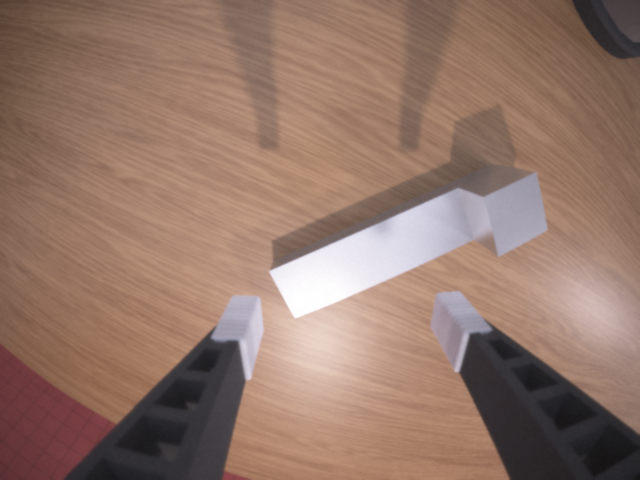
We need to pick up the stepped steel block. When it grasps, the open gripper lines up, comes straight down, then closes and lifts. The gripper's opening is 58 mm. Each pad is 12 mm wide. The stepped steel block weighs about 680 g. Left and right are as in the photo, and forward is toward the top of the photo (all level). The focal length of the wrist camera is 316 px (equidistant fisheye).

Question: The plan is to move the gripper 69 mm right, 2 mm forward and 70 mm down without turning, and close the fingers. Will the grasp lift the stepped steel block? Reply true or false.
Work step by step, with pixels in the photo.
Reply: Open fingertips: (410, 243) and (499, 242)
Their height above the table: 2 mm
Way in: a finger hits the stepped steel block at (401, 238).
Answer: false

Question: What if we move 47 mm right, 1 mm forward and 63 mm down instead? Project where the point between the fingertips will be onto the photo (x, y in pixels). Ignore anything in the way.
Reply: (426, 249)
